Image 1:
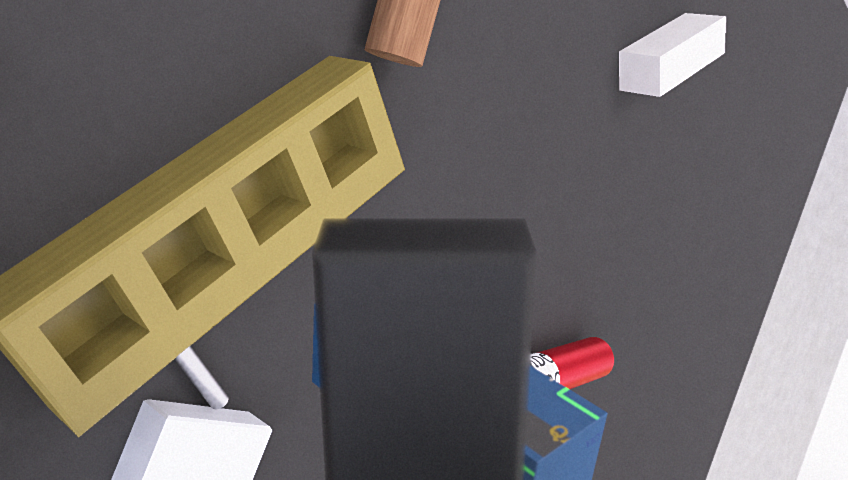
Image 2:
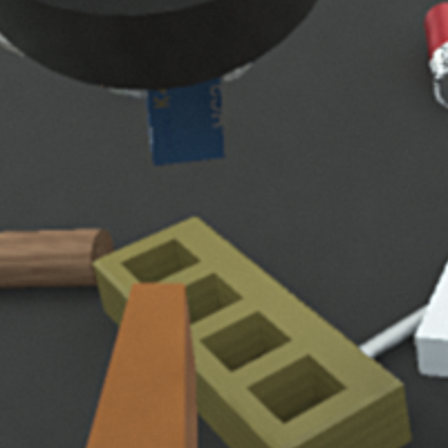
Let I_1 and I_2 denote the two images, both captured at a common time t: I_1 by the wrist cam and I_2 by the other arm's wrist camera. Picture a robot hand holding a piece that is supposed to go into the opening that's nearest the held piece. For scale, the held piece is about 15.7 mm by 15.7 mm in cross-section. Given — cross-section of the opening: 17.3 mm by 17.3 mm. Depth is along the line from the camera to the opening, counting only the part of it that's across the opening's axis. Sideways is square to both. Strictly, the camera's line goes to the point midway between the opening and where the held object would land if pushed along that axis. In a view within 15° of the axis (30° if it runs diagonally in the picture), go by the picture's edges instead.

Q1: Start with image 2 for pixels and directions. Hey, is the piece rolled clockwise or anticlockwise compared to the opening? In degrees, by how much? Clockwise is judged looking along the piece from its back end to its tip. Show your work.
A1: Across its tip, its midline runs from (151, 150) to (220, 142)
Matched to the opening, that would run from (154, 155) to (216, 137)
So it's rolled about 21° clockwise
So: Clockwise, 21°

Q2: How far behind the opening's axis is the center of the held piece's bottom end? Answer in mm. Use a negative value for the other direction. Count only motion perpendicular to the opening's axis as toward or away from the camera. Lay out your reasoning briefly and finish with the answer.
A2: Image 2: tip at (186, 146), opening at (245, 340)
Image 1: tip at (348, 328), opening at (191, 258)
Let g be the gap along the axis, d the offset away from image 2's camera, and s the offset to the right in image 2
s ≈ -4.4 mm
In image 2 it looks 45.1 mm out along the axis: 0.82 g + 0.58 d + 0.01 s = 45.1
In image 1 it looks -2.1 mm across the axis (down is positive): -0.66 d + 0.76 s = -2.1
Solving: g = 56.4 mm, d = -1.9 mm
So: -1.9

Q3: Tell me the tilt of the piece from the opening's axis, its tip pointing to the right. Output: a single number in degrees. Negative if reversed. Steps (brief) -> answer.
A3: Tip at (186, 146)
10 mm back along its center line: (183, 107)
If it were straight, that would be at (178, 107)
The difference has a component of 5.4 px to the right
At about 4.5 px/mm, that's 5.4 / 4.5 = 1.2 mm
Its back end leans asin(1.2 / 10) = 7° that way, so its tip points to the left
So: -7

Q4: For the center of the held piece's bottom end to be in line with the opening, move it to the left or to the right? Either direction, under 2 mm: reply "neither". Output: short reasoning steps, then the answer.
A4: Tip at (186, 146), opening at (245, 340)
Gap along the axis ≈ 56.4 mm
Pushed straight in, it lands at (228, 349)
Its miss has a component of 18.1 px to the left
Scale that way ≈ 4.12 px/mm
Offset = 18.1 / 4.12 = 4.4 mm
So: Right
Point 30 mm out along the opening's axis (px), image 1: (269, 300)
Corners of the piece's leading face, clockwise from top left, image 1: (313, 303), (385, 276), (380, 349), (311, 381)
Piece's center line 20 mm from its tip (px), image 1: (428, 384)
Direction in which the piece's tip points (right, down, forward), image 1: [-0.69, -0.37, 0.62]
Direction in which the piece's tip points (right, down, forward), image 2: [0.00, 0.94, 0.35]
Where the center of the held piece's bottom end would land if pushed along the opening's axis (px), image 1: (181, 242)

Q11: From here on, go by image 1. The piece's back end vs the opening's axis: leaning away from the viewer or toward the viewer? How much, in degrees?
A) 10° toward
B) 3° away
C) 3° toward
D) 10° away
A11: B

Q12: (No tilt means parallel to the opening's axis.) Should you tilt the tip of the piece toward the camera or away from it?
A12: away
